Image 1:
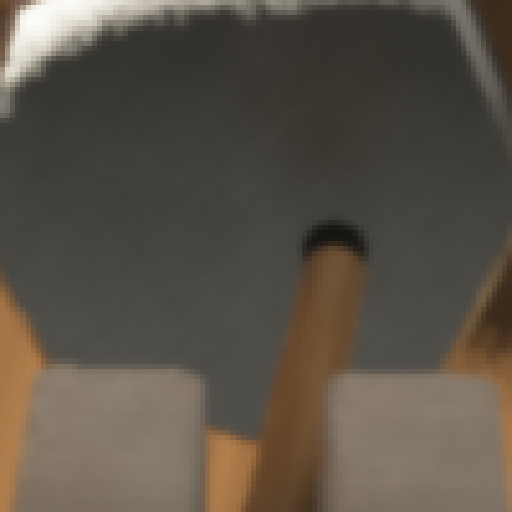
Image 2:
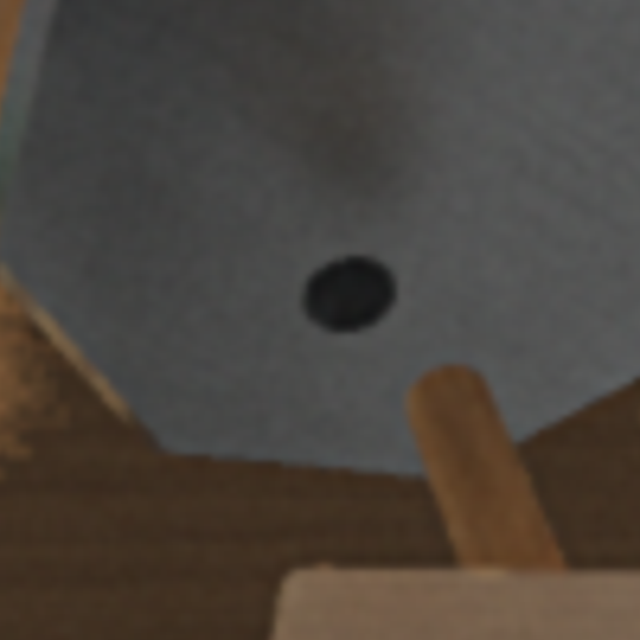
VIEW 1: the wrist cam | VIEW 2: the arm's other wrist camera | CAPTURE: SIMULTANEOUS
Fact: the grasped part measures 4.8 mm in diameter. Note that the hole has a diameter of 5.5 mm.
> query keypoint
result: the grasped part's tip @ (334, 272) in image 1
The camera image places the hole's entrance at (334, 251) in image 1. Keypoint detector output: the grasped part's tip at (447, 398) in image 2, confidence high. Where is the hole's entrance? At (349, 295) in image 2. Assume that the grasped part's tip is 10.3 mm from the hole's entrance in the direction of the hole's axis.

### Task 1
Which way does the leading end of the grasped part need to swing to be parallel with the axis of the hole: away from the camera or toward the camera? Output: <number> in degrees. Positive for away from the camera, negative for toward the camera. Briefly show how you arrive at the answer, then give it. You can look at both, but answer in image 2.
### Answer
If it were straight, the grasped part would be seen about 43° from end-on
It's seen about 37° from end-on
Its rear end leans 43 - 37 = 6° toward the camera, so its leading end points away from the camera
=> -6
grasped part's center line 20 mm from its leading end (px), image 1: (304, 412)
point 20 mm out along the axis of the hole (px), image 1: (334, 377)
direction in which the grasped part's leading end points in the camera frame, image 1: [0.16, -0.45, 0.88]
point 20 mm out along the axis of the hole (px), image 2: (424, 534)
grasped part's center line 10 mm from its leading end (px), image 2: (490, 509)
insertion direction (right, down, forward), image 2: [-0.25, -0.65, 0.72]
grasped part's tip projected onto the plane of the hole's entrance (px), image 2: (407, 283)
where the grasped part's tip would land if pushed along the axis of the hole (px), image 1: (334, 213)
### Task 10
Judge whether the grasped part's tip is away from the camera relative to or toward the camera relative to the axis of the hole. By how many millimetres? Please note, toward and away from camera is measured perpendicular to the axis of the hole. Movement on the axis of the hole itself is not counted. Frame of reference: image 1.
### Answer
3.4 mm toward
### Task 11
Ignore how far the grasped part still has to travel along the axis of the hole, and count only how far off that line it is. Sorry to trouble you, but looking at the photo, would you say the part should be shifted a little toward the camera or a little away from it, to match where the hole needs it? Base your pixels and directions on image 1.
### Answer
away
